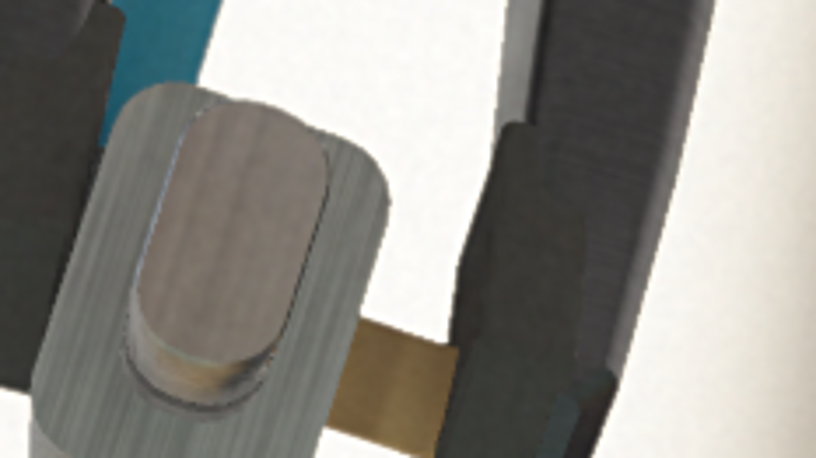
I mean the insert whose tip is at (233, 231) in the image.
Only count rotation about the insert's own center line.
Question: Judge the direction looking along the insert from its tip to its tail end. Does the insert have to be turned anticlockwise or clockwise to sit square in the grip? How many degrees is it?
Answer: 5° anticlockwise
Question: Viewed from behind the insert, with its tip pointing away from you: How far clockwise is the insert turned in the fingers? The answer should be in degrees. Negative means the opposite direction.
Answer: -5
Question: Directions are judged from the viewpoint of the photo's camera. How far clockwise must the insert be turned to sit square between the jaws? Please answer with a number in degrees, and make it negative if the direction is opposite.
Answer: -5
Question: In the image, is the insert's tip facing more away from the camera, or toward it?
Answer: Toward
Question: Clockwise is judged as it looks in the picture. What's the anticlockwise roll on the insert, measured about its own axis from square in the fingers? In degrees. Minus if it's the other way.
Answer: -5
